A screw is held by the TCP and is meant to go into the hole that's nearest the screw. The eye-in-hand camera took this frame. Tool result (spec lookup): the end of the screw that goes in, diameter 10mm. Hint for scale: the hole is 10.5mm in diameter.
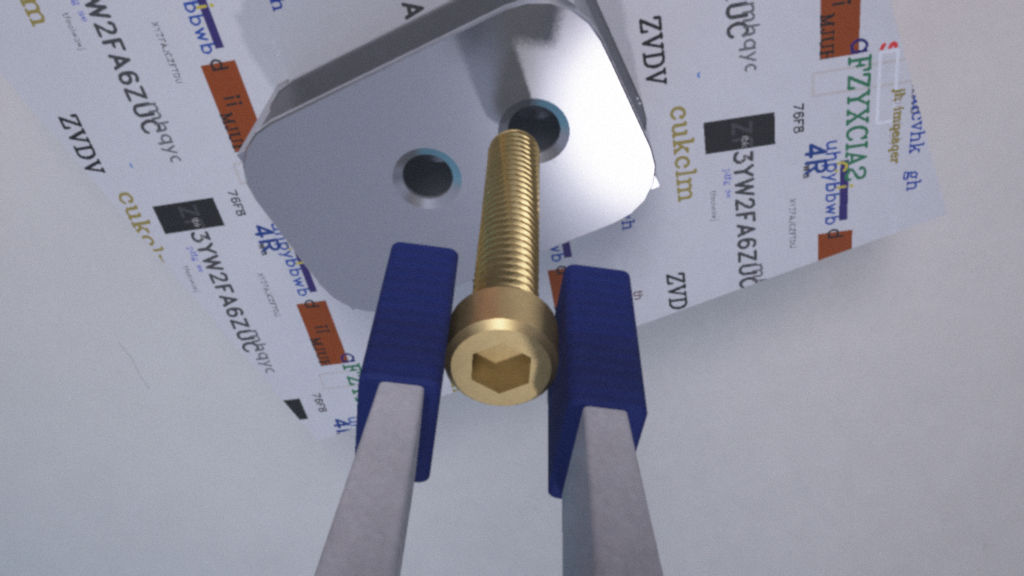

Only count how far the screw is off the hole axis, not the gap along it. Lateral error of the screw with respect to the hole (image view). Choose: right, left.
Left

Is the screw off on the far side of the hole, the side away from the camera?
No

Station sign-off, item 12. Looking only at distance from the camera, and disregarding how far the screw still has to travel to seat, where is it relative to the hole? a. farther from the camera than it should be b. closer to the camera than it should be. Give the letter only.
b

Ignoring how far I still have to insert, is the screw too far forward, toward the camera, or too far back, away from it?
It's too far forward.
